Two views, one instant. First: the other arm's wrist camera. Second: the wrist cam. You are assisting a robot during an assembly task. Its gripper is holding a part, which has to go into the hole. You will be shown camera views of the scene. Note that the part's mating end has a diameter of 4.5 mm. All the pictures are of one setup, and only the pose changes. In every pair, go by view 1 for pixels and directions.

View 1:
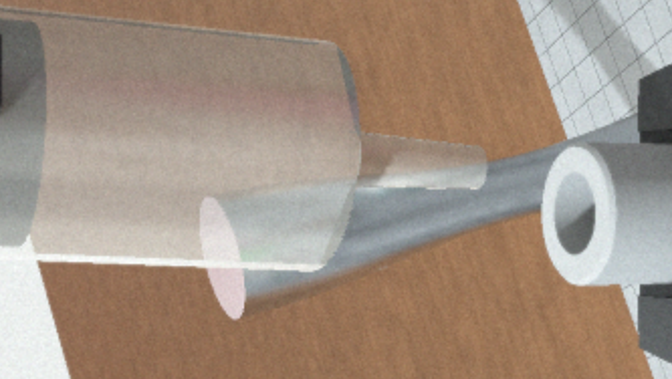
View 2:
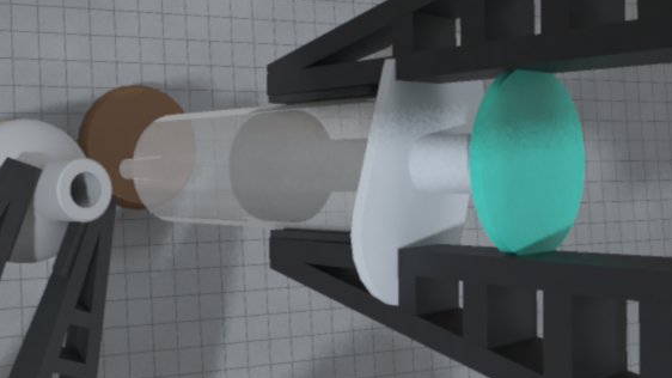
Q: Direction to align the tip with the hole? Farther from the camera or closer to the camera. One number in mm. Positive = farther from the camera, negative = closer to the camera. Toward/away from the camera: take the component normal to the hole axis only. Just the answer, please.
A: -5.3
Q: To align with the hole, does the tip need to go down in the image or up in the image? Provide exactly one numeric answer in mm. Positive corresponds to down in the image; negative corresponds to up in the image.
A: +3.8
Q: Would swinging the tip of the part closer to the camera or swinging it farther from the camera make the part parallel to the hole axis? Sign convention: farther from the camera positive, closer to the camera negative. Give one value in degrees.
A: 0
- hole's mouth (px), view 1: (574,213)
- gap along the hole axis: 6.4 mm

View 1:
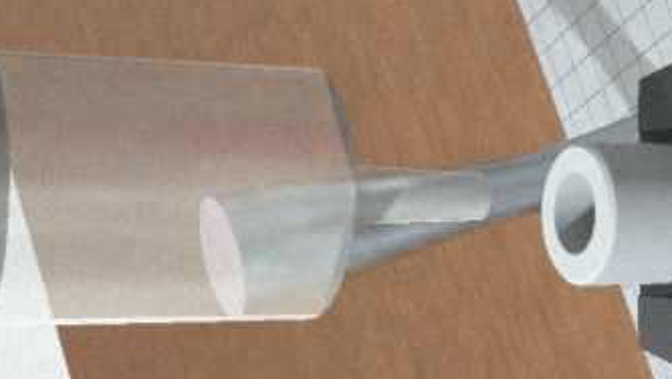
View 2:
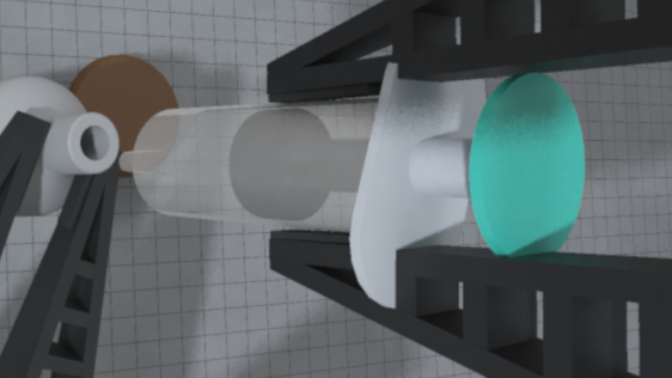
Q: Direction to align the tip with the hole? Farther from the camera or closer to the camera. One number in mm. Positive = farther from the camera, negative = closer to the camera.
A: +3.5
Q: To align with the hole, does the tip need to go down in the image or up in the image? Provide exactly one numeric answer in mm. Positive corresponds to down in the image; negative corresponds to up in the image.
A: +1.4
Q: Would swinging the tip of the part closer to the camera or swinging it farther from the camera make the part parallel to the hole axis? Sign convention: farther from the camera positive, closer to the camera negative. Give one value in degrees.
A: -1
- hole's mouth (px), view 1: (574,213)
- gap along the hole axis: 10.5 mm

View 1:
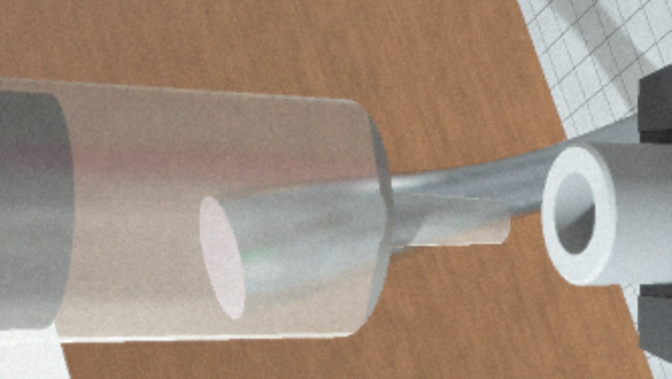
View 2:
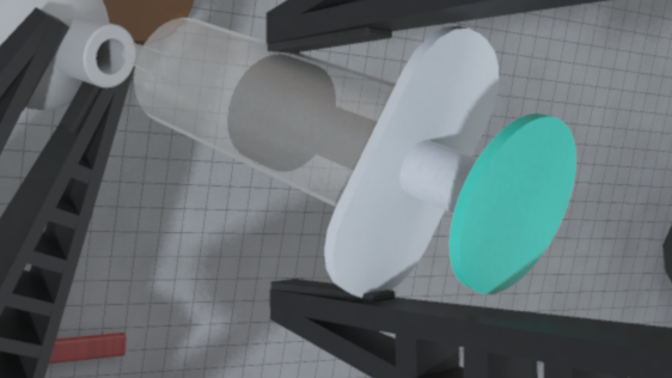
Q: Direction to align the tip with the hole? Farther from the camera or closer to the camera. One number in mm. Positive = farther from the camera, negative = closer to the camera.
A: -1.6
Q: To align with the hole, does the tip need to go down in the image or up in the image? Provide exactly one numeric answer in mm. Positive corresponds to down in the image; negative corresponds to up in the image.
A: -0.7
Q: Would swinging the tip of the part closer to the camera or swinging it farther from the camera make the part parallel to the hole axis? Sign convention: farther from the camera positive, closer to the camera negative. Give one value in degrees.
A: -4
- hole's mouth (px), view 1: (574,213)
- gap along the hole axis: 6.2 mm

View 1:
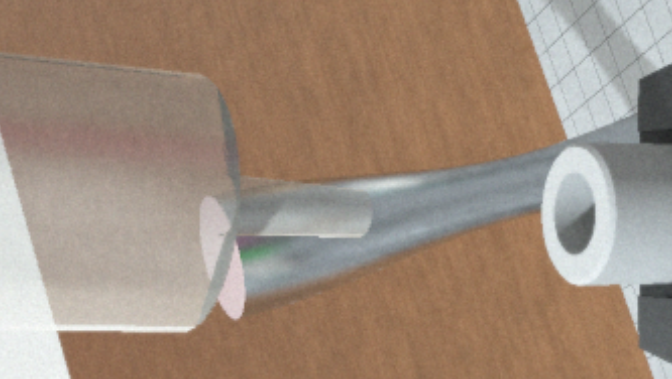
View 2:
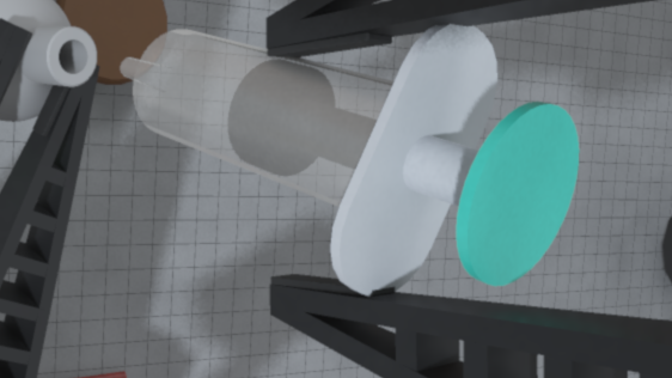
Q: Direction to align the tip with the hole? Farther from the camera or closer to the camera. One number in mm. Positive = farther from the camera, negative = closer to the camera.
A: +1.3
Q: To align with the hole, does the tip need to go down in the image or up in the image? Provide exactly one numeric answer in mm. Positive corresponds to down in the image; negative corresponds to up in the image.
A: 0.0
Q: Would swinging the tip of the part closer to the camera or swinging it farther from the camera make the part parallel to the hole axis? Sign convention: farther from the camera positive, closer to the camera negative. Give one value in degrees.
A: -8
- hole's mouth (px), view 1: (574,213)
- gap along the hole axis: 19.8 mm

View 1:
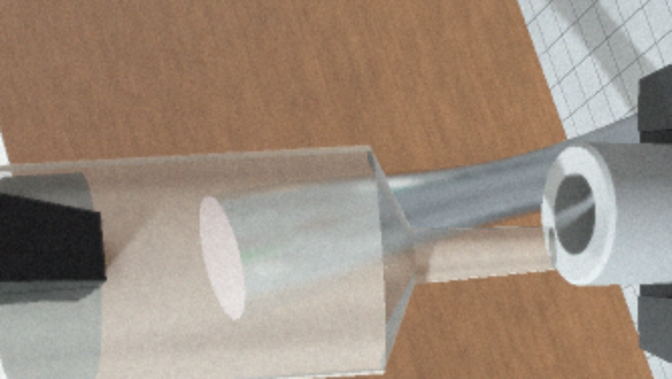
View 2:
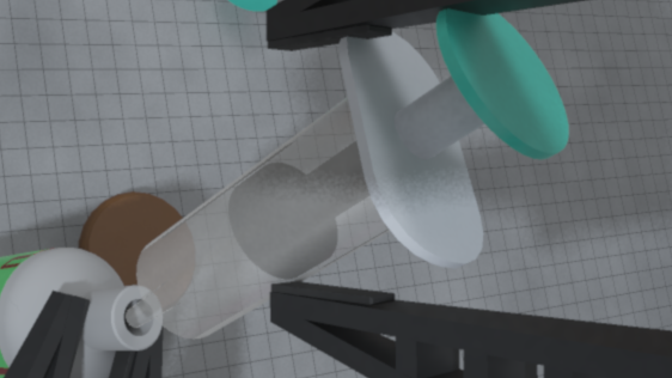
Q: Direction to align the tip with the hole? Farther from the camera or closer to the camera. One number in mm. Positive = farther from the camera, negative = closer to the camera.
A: +0.7
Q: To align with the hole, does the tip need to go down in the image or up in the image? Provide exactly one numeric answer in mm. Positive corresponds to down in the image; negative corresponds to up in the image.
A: -2.8
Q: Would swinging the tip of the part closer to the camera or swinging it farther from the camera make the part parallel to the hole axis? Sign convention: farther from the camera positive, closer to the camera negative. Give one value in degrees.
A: +19
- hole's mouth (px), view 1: (574,213)
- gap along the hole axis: 2.5 mm

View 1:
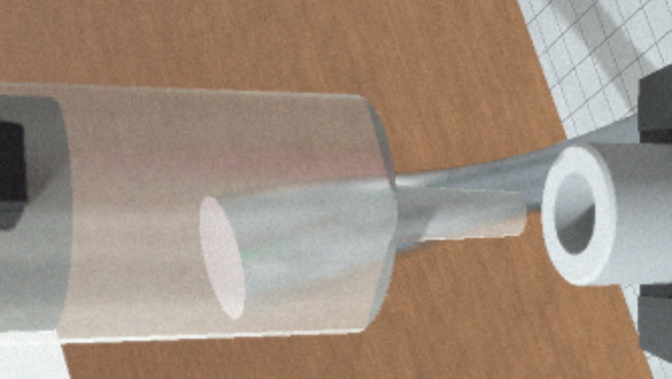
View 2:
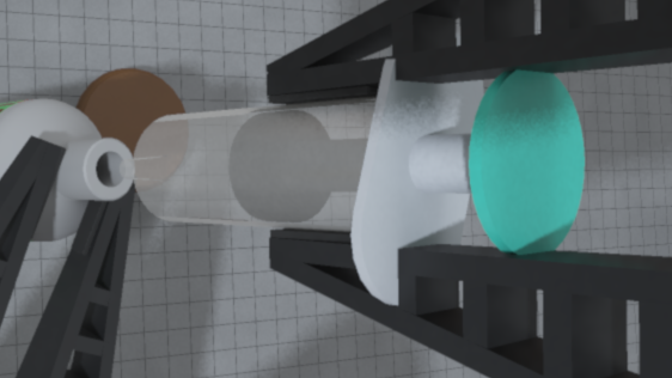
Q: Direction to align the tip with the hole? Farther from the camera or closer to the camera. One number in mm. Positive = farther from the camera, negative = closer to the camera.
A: 0.0
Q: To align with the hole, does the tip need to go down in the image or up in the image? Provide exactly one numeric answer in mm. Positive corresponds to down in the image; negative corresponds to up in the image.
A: 0.0
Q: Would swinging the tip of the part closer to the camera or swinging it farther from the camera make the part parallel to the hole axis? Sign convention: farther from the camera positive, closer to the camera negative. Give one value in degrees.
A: 0
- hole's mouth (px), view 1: (574,213)
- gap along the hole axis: 5.5 mm
